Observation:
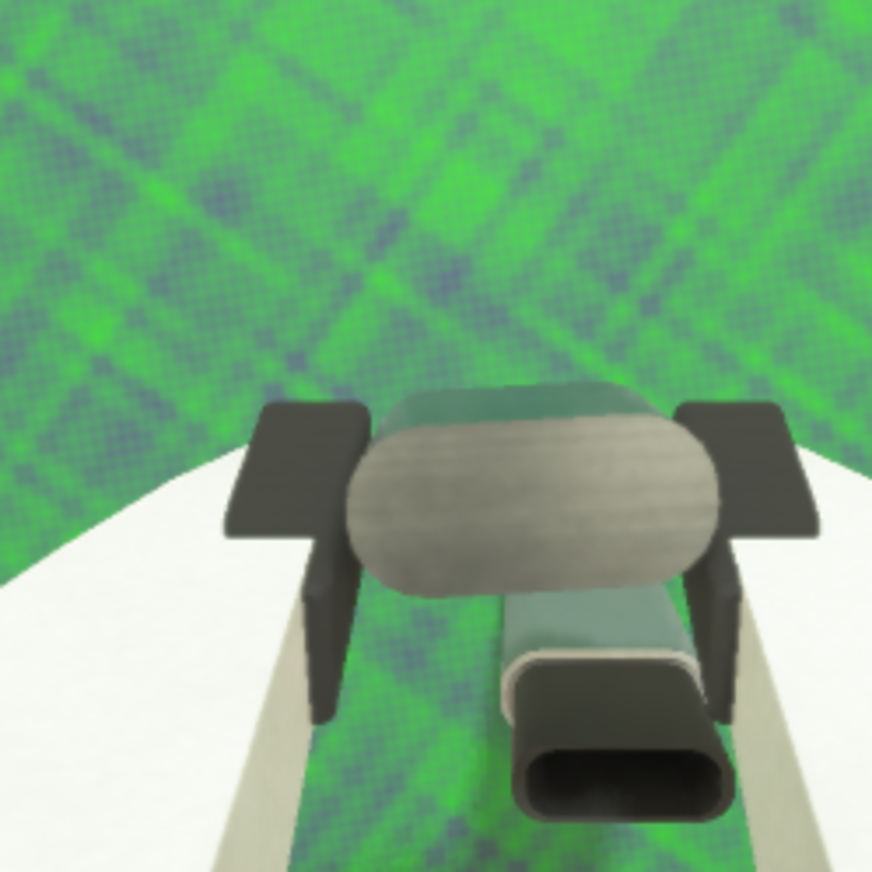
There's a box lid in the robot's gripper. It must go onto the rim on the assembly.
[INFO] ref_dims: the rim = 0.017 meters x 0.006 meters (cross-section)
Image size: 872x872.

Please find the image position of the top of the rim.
(623, 784)

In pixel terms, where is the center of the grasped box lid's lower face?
(518, 452)

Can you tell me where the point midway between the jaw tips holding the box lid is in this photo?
(521, 459)

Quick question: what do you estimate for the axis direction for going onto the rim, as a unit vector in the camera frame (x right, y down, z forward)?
[0.00, -0.07, 1.00]

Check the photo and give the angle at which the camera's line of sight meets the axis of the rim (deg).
19

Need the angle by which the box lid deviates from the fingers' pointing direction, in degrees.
19

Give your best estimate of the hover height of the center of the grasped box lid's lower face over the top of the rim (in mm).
4.6

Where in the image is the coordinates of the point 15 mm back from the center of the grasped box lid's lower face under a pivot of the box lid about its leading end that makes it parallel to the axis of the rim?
(517, 479)

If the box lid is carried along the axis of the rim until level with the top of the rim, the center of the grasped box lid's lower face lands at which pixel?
(518, 445)

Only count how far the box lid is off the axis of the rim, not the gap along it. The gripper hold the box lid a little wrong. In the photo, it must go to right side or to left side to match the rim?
Right side

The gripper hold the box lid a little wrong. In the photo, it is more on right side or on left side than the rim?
Left side

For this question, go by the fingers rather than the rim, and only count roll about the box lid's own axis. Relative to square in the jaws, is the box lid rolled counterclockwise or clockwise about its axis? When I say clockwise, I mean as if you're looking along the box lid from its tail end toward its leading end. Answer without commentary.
Counterclockwise

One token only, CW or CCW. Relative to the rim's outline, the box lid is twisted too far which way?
CCW

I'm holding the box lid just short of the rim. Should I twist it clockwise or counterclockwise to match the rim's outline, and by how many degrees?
Clockwise, 3 degrees.

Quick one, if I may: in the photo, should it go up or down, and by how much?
Down, 25.7 mm

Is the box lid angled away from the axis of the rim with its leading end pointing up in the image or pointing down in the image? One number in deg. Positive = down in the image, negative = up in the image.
-1

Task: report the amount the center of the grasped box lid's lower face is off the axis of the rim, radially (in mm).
26.9
